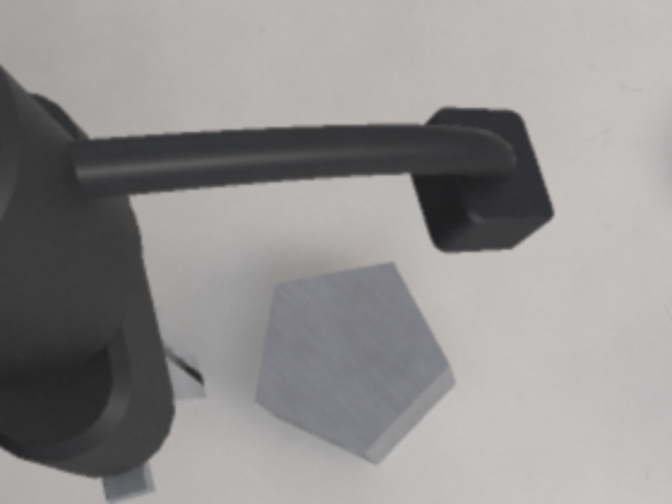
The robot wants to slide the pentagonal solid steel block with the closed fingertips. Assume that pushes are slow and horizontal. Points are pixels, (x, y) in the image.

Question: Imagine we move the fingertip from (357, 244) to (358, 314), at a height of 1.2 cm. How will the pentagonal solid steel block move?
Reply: It slides along with almost no turn.

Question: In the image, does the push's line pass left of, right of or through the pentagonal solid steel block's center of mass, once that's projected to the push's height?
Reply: Through it

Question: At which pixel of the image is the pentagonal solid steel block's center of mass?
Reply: (354, 362)

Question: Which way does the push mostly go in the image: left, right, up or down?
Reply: down
